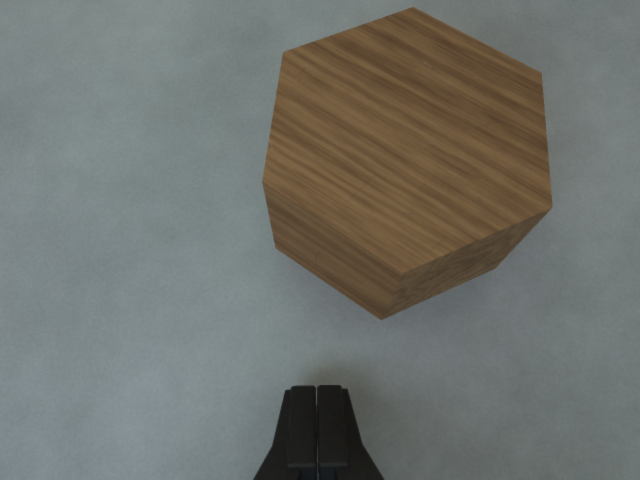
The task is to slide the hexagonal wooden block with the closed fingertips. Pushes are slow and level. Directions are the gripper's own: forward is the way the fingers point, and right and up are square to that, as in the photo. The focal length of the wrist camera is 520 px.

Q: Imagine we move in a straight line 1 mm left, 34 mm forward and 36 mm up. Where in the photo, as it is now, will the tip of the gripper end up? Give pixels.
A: [310, 239]

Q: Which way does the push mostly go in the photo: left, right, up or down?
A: up

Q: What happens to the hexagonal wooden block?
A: It slides, and turns clockwise by about 15° (seen from above).
